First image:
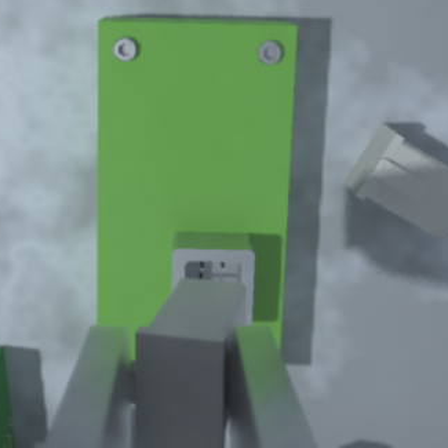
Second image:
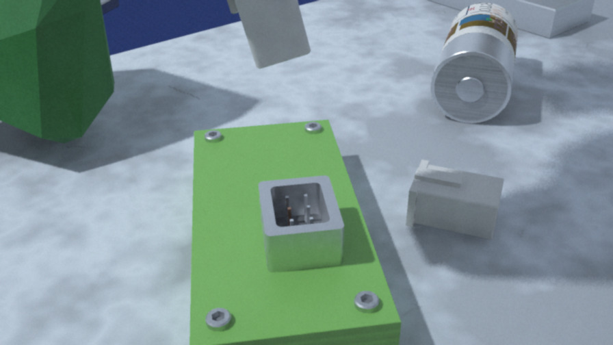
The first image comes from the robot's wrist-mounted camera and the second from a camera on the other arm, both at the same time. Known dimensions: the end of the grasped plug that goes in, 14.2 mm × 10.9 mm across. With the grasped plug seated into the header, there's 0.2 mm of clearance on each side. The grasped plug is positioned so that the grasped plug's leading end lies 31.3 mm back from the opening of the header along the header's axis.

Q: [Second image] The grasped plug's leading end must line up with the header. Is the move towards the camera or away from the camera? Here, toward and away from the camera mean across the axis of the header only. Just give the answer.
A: towards
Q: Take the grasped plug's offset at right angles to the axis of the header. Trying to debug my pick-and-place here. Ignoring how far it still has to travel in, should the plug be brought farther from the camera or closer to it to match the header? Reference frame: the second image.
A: Closer
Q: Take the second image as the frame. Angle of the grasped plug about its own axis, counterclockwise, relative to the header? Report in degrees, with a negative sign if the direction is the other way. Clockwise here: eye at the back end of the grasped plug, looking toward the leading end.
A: 1
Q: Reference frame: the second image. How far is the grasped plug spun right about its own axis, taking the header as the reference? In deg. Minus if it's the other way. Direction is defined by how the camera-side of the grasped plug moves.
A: 1
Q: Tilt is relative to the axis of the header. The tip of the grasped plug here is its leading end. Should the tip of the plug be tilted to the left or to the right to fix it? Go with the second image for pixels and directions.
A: The tip should be tilted to the left.
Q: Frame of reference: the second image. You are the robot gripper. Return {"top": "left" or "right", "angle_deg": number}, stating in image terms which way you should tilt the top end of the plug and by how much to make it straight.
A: {"top": "right", "angle_deg": 13}
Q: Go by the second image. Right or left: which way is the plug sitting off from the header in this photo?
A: left
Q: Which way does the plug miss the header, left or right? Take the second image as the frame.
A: left
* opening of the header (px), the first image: [212, 295]
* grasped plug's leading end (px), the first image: [211, 323]
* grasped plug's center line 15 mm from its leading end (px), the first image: [190, 368]
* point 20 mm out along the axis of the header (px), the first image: [217, 345]
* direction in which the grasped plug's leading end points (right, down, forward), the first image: [0.23, -0.13, 0.96]
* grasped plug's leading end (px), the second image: [280, 49]
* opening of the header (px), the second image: [299, 203]
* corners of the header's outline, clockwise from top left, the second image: [269, 186], [319, 182], [330, 221], [276, 227]
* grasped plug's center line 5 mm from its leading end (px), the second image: [273, 25]
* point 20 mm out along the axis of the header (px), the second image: [296, 122]
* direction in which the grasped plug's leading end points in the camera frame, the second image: [0.25, 0.81, 0.54]
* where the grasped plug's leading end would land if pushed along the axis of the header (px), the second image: [285, 178]
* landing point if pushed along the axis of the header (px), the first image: [204, 248]
